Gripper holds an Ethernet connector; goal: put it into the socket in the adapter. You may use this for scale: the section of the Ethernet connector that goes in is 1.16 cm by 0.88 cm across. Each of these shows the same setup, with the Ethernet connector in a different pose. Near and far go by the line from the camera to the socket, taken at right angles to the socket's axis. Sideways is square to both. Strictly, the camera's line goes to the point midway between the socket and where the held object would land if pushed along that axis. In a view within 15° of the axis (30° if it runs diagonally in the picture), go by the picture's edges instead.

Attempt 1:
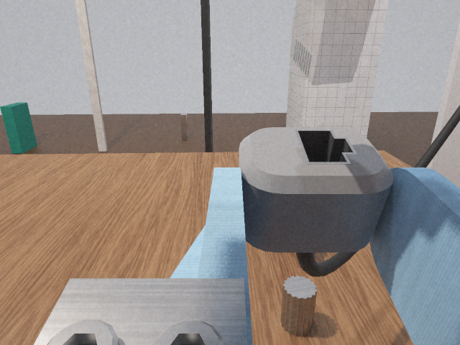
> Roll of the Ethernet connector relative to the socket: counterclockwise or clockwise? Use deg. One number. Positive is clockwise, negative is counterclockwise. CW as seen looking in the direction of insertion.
-9
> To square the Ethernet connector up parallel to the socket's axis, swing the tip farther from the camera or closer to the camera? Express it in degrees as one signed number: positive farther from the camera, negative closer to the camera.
-5
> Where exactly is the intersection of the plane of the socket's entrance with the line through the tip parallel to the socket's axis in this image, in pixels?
(305, 145)
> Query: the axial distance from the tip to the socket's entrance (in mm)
15 mm

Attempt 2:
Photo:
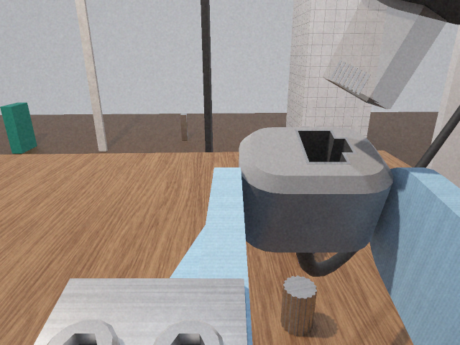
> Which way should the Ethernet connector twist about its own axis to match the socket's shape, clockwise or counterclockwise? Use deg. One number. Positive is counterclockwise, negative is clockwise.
-24
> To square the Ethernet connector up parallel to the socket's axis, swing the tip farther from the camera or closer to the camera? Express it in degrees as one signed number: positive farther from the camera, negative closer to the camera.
14
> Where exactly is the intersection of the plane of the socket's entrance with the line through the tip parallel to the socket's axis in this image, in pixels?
(341, 144)
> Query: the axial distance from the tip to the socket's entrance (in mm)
11 mm

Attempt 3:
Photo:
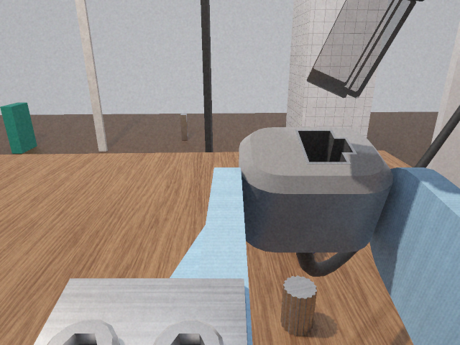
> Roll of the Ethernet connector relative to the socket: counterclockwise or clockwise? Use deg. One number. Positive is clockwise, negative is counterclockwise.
20
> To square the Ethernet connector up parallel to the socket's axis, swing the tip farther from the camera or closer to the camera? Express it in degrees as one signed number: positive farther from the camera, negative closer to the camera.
6
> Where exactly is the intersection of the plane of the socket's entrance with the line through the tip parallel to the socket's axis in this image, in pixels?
(315, 147)
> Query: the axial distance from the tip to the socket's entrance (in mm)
13 mm

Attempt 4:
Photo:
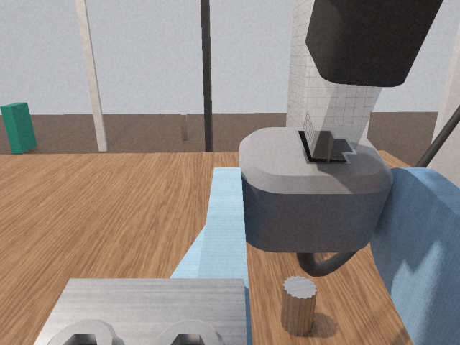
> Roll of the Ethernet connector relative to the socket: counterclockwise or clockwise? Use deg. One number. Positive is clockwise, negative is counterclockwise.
0
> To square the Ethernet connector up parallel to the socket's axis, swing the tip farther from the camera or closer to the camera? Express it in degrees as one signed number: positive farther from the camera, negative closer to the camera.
-5
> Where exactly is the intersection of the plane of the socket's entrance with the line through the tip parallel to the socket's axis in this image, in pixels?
(320, 150)
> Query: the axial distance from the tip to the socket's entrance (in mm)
2 mm

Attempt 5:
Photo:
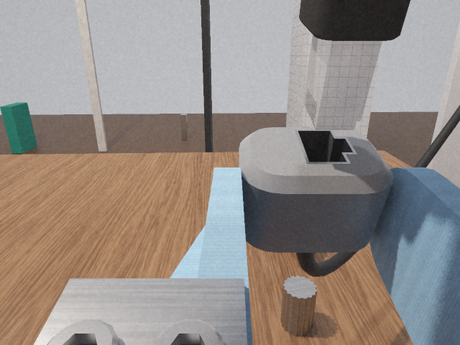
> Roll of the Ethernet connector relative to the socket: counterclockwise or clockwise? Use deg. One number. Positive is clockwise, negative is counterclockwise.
0
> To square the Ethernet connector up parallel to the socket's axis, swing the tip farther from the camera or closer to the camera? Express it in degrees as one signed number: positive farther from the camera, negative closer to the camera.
0
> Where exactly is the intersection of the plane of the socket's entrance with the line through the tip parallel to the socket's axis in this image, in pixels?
(320, 145)
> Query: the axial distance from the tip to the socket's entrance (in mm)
6 mm

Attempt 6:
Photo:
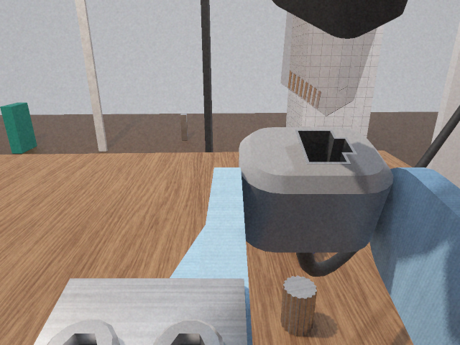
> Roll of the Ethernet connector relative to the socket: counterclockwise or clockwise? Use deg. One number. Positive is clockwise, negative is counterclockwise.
-34
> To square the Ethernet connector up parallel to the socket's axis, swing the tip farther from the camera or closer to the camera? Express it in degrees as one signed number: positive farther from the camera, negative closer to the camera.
-17
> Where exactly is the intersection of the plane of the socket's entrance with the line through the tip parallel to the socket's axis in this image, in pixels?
(307, 143)
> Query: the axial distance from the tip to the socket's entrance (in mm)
11 mm

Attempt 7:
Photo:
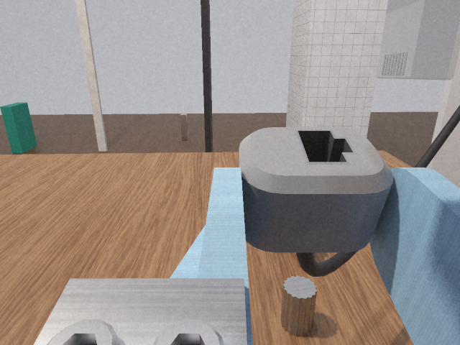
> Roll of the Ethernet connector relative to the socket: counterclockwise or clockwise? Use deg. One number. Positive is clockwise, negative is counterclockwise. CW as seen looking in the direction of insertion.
0
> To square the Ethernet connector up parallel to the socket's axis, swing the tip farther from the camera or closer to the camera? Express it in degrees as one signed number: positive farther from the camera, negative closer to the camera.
18
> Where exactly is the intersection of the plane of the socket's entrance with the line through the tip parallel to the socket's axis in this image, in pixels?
(386, 147)
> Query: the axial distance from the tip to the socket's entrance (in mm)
14 mm

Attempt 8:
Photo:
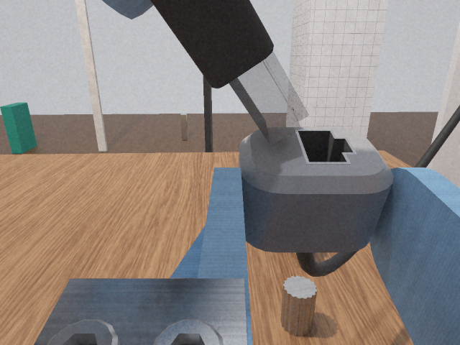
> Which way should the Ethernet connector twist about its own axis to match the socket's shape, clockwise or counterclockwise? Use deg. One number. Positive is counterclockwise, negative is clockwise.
0
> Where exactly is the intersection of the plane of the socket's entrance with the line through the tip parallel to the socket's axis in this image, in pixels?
(281, 136)
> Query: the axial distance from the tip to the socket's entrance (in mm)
3 mm
